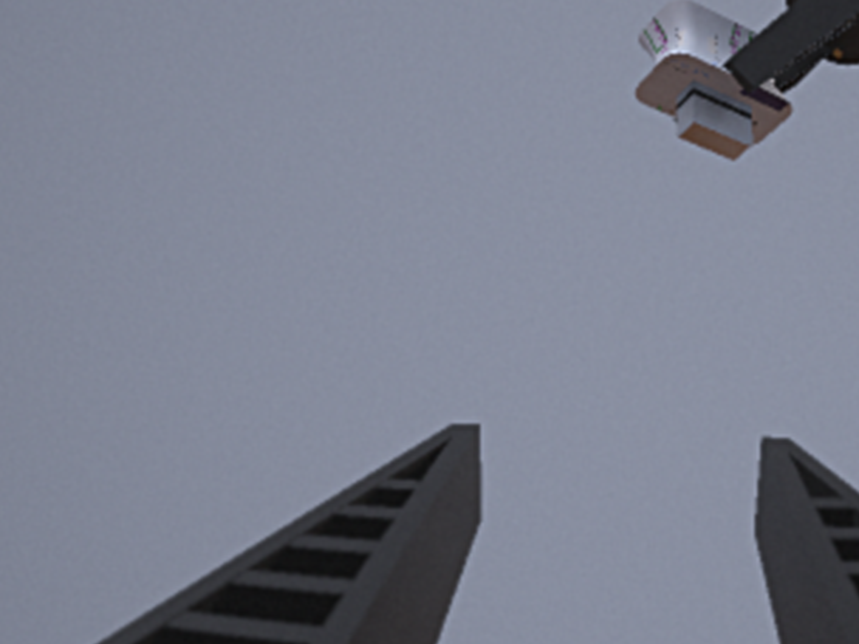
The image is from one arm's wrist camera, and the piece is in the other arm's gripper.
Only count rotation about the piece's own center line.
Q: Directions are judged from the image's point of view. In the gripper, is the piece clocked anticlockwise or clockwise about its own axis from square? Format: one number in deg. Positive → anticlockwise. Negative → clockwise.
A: -2
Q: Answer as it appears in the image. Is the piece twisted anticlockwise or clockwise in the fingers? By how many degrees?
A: clockwise, 2 degrees
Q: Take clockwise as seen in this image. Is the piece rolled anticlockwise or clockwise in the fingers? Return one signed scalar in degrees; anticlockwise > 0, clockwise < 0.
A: -2
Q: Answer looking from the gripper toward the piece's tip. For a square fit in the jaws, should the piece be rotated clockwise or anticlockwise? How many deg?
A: clockwise, 2 degrees
